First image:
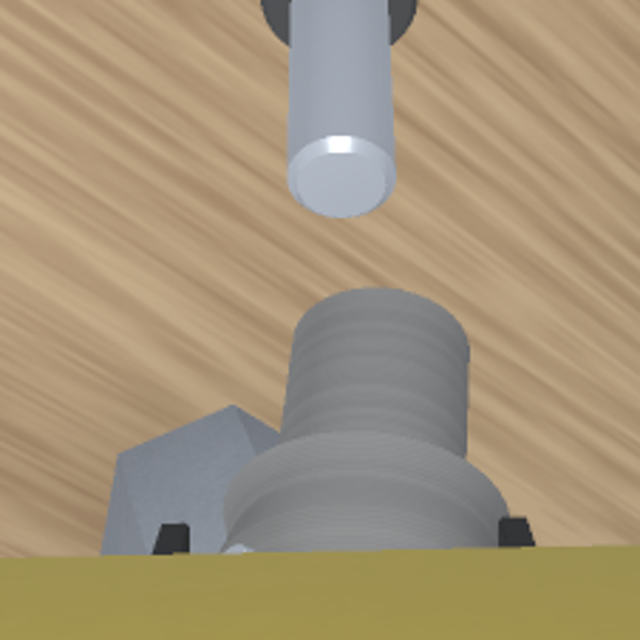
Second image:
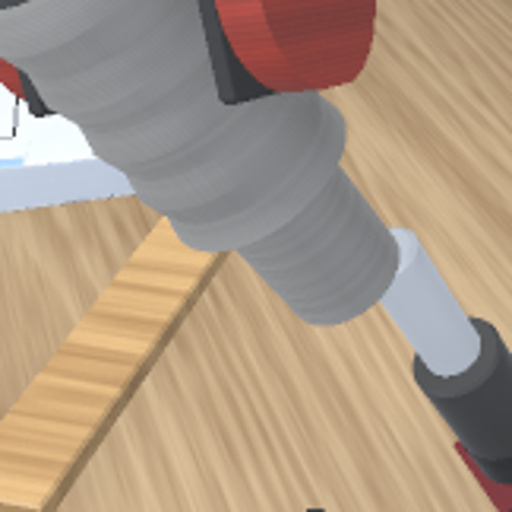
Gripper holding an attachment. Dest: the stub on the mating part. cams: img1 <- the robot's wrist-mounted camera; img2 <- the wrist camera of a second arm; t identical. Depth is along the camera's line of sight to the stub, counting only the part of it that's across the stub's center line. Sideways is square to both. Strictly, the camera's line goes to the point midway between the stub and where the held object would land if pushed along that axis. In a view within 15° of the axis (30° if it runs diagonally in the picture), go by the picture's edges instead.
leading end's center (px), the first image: (381, 347)
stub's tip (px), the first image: (341, 185)
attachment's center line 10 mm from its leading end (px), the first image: (373, 440)
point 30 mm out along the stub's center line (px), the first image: (345, 480)
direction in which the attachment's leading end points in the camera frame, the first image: [0.06, -0.73, 0.68]
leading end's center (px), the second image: (347, 277)
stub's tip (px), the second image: (384, 249)
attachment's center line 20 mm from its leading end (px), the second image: (246, 159)
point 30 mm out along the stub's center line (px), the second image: (265, 74)
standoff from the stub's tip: 8.1 mm
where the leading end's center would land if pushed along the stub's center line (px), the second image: (376, 317)
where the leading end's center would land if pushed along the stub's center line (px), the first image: (378, 277)
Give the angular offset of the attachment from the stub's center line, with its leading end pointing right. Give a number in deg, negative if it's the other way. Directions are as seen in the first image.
4.9
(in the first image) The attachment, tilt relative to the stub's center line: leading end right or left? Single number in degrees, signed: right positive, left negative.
4.9
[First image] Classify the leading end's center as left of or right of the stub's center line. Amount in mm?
2.9 mm right
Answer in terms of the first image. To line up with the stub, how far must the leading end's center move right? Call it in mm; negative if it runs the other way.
-2.9
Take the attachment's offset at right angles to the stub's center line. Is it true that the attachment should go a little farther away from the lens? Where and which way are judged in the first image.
No
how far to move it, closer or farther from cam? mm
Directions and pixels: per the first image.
closer, 10.8 mm
